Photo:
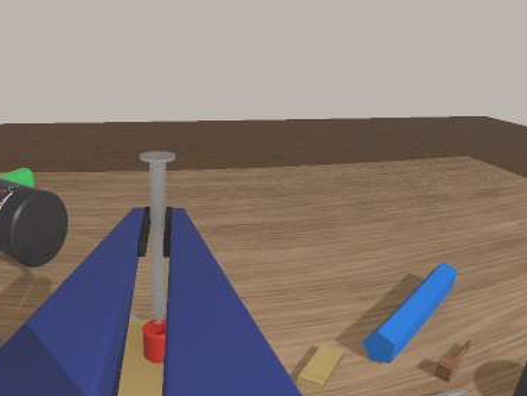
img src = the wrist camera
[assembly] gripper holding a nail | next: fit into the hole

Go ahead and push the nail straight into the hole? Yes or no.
Yes. It's lined up and straight, so guide it straight in.
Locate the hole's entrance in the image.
[158, 327]
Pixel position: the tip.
[159, 324]
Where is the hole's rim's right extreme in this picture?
[168, 327]
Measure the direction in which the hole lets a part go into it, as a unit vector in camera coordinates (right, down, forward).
[0.00, 0.99, 0.16]
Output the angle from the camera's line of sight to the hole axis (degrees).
55°
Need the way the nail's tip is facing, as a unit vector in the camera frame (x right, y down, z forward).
[0.00, 0.99, 0.16]
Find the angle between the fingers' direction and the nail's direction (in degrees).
90°
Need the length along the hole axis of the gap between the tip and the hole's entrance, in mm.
2 mm
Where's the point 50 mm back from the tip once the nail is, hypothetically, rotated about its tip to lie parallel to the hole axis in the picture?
[157, 210]
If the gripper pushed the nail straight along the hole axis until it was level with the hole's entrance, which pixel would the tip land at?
[159, 328]
